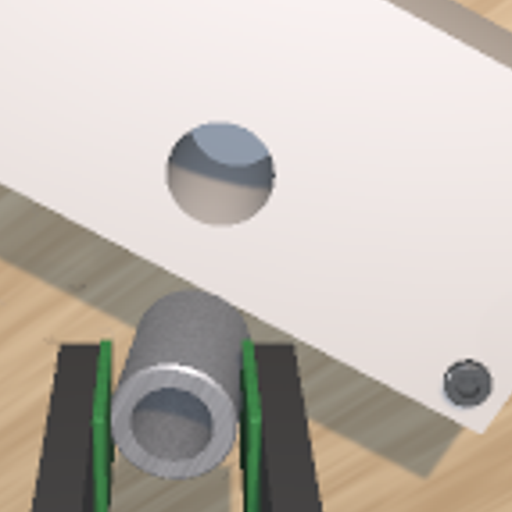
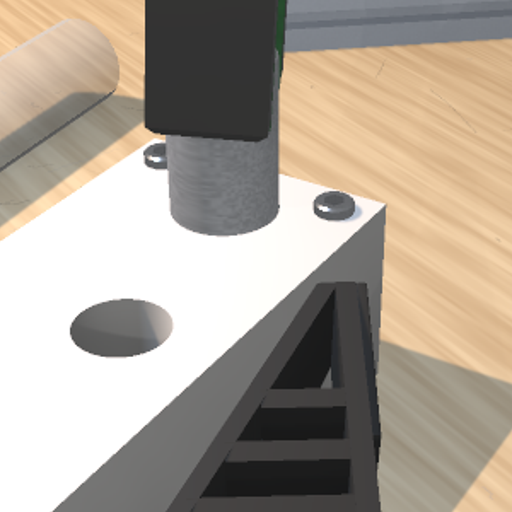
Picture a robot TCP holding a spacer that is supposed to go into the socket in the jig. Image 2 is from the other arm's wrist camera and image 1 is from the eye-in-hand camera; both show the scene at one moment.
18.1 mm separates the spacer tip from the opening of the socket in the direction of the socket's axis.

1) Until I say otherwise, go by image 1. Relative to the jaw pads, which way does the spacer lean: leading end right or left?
right
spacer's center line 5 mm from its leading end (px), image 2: (223, 169)
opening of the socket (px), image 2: (121, 327)

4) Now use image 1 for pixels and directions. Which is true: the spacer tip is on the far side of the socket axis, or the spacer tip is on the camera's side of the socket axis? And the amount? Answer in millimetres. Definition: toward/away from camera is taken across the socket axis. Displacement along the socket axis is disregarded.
13.5 mm to the far side

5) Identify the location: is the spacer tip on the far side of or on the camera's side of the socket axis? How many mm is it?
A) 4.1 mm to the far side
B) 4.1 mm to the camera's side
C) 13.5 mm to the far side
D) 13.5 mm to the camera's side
C
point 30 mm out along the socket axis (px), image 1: (192, 267)
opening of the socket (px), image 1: (220, 175)
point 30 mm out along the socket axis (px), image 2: (101, 105)
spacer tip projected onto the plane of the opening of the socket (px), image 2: (229, 336)
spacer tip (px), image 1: (193, 342)
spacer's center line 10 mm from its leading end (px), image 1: (182, 383)
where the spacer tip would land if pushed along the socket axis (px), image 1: (209, 280)
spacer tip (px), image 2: (224, 208)
